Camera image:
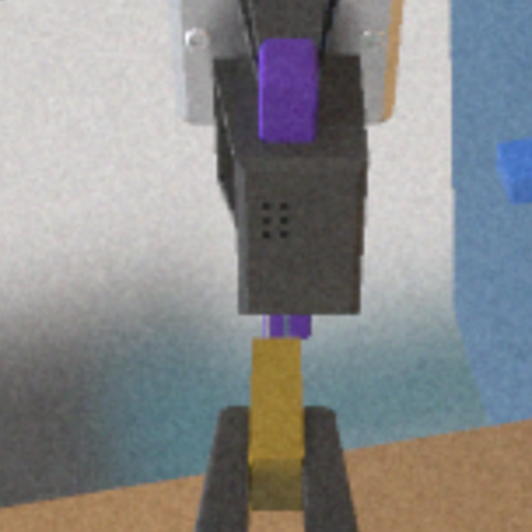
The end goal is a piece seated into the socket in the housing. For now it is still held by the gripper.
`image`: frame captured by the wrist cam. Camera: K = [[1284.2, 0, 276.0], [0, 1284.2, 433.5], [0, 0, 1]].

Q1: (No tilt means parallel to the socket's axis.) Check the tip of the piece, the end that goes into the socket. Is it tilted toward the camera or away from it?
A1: Away from it
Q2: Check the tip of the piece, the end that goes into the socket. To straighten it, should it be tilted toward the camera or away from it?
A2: Toward the camera
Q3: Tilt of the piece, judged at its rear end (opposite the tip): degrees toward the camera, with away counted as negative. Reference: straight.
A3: 5°
